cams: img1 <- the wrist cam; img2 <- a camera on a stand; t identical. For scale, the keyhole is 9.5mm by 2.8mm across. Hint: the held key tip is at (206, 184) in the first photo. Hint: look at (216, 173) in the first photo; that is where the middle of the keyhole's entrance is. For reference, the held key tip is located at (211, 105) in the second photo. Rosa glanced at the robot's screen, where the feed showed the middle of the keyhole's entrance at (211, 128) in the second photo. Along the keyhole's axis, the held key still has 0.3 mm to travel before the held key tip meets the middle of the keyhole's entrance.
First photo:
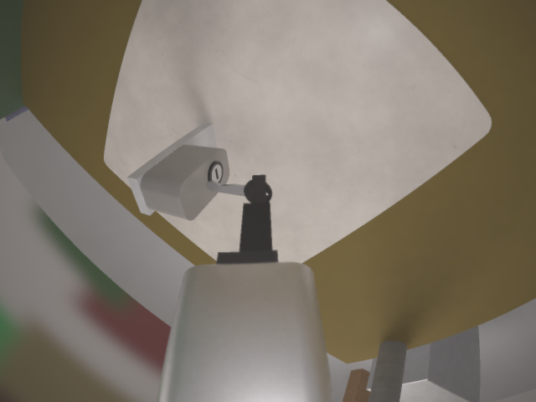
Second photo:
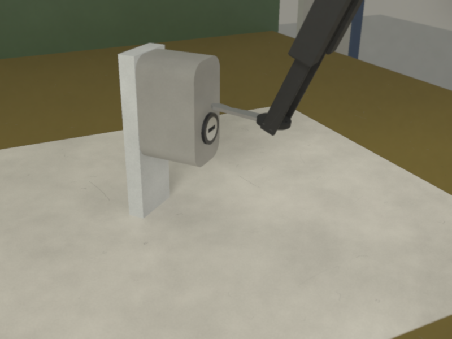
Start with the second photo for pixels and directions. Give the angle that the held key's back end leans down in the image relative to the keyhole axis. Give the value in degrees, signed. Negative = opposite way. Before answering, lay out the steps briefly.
Leading end at (211, 105)
50 mm back along its center line: (288, 125)
If it were straight, that would be at (289, 117)
The difference has a component of 7.3 px down in the image
At about 1.75 px/mm, that's 7.3 / 1.75 = 4.2 mm
Its back end leans asin(4.2 / 50) = 5° that way, so its leading end points up in the image
Final answer: 5
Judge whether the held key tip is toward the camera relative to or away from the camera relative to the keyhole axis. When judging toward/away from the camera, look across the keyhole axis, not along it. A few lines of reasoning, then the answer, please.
The second photo: leading end at (211, 105), keyhole at (211, 128)
The first photo: leading end at (206, 184), keyhole at (216, 173)
Let g be the gap along the axis, d the offset away from the second photo's camera, and s the offset downward in the second photo
s ≈ -14.4 mm
In the second photo it looks -2.5 mm out along the axis: 0.91 g + 0.42 d + 0.01 s = -2.5
In the first photo it looks 9.3 mm across the axis (down is positive): -0.97 d - 0.22 s = 9.3
Solving: g = 0.3 mm, d = -6.3 mm
Final answer: Toward
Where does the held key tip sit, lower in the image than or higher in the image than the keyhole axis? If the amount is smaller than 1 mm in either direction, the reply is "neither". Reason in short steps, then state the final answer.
Leading end at (211, 105), keyhole at (211, 128)
Gap along the axis ≈ 0.3 mm
Pushed straight in, it lands at (211, 104)
Its miss has a component of 23.5 px up in the image
Scale that way ≈ 1.63 px/mm
Offset = 23.5 / 1.63 = 14.4 mm
Final answer: Higher
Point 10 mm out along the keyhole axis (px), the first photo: (227, 175)
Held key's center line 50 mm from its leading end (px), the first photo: (270, 194)
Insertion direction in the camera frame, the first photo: [-0.93, -0.18, 0.33]
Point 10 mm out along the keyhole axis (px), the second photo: (226, 131)
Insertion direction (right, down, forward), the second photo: [-0.90, -0.19, 0.38]
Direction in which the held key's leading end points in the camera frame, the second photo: [-0.89, -0.27, 0.37]
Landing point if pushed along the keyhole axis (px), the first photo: (206, 184)
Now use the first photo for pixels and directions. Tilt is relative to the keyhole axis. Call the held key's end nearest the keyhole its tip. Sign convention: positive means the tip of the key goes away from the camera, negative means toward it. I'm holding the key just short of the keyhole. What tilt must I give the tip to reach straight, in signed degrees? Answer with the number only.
5
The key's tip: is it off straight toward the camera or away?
Toward, by 5°.
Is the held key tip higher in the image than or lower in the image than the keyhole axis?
Lower
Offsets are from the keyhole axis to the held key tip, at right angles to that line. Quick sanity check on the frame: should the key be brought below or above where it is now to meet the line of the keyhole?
Above
